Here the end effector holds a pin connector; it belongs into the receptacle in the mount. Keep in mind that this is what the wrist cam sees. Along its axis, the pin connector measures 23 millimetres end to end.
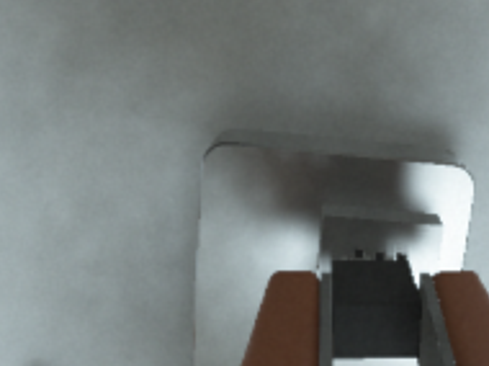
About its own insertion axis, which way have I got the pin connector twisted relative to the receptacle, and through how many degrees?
Counterclockwise, through 6 degrees.

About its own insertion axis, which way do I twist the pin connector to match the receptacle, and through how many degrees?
Clockwise, through 6 degrees.

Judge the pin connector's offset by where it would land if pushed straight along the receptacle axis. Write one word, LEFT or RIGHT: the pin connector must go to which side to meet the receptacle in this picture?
RIGHT

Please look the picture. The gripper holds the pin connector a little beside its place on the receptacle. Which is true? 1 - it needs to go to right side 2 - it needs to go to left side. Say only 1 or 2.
1

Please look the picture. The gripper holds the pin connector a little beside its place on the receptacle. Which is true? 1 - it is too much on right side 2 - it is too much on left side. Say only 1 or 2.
2

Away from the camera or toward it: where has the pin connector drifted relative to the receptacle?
Toward it
